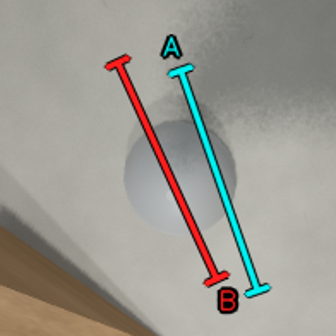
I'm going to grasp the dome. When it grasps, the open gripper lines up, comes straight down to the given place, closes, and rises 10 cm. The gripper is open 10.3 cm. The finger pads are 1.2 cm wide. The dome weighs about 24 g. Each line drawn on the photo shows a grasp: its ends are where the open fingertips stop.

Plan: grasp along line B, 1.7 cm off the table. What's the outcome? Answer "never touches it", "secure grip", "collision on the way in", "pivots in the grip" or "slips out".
slips out
